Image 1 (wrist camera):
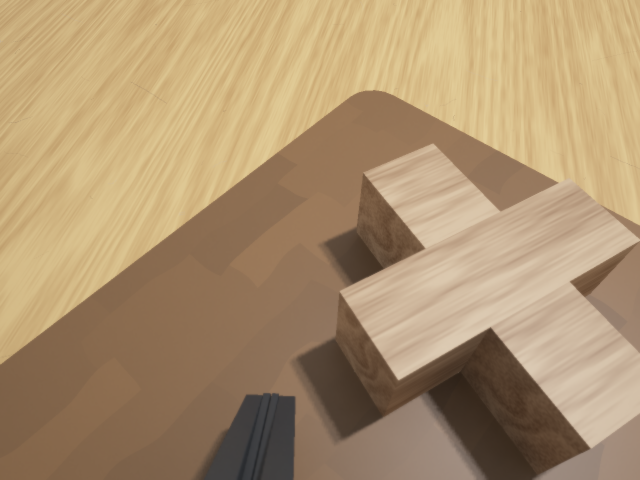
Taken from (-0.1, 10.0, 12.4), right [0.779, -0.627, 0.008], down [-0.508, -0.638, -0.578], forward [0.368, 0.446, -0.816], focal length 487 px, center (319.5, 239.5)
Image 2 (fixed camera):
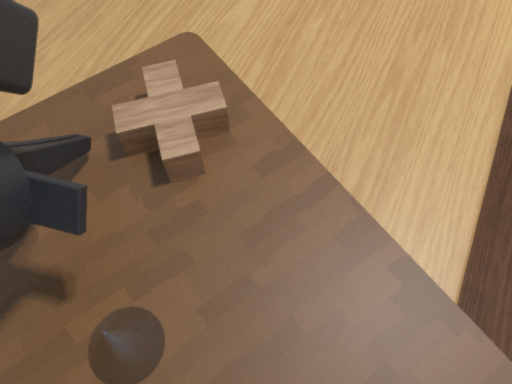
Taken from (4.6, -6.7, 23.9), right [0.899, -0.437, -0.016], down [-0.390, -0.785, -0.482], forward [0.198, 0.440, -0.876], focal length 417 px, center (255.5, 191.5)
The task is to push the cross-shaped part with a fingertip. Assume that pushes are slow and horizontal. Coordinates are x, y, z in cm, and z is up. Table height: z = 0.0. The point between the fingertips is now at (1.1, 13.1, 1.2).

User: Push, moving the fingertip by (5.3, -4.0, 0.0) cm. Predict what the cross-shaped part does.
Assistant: It slides, and turns counterclockwise by about 40° (seen from above).

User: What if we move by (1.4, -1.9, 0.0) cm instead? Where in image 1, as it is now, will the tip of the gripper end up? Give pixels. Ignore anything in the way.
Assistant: (374, 436)

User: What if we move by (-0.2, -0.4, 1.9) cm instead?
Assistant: (267, 406)
